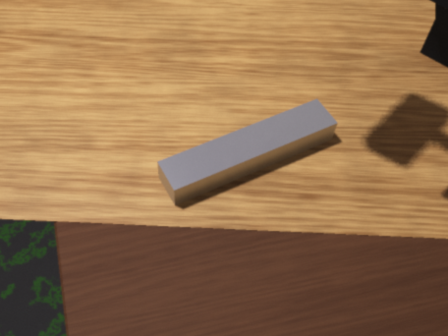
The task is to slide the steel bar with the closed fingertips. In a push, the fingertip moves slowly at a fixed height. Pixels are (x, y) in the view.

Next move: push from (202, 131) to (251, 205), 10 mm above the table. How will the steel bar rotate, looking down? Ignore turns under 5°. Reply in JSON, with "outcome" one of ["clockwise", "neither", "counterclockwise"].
{"outcome": "counterclockwise"}
